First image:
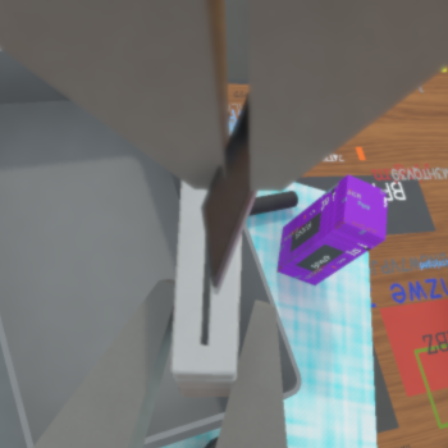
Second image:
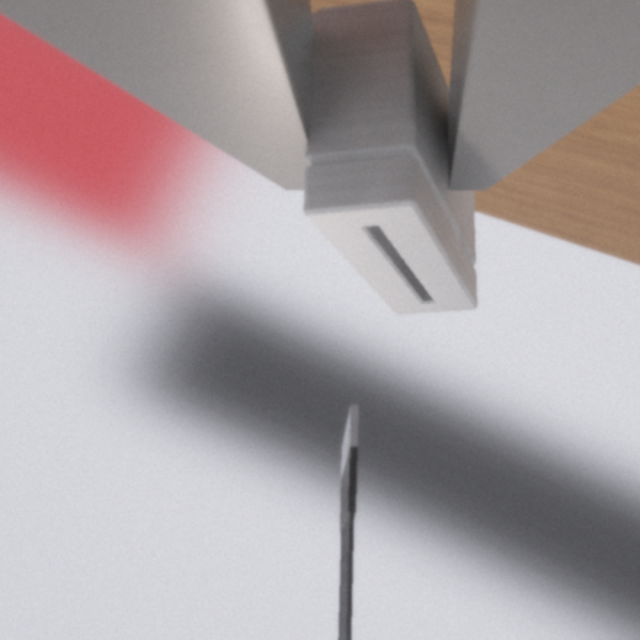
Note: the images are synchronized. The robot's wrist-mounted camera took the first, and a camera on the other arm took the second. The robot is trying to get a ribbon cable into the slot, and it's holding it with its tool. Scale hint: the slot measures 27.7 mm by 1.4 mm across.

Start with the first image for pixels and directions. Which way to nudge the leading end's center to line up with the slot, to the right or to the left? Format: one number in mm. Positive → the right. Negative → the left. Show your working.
Leading end at [245, 218], slot at [207, 268]
Gap along the axis ≈ 16.9 mm
Pushed straight in, it lands at [245, 252]
Its miss has a component of 39.7 px to the right
Scale that way ≈ 5.55 px/mm
Offset = 39.7 / 5.55 = 7.2 mm
Answer: -7.2

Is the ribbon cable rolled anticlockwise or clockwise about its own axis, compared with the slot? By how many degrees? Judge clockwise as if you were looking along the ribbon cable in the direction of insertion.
19° clockwise

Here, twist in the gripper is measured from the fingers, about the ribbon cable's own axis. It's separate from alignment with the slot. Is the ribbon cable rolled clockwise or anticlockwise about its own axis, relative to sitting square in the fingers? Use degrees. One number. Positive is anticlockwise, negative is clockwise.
-19

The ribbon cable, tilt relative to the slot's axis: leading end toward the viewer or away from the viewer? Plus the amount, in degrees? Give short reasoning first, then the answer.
If it were straight, the ribbon cable would be seen about 22° from end-on
It's seen about 21° from end-on
Its rear end leans 22 - 21 = 1° toward the viewer, so its leading end points away from the viewer
Answer: 1° away

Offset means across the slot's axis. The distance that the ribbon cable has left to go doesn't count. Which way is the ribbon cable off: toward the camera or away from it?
Away from the camera, 2.4 mm.

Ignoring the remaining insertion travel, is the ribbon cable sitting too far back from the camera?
Yes.
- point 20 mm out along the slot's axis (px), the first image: [201, 228]
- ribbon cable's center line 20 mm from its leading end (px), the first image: [244, 167]
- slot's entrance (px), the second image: [402, 269]
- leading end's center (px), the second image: [349, 428]
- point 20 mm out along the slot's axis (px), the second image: [403, 451]
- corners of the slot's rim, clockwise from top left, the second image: [363, 227], [377, 226], [433, 302], [423, 303]
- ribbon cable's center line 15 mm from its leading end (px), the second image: [345, 574]
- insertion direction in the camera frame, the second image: [0.00, -0.93, 0.38]
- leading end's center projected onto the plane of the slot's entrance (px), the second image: [352, 281]
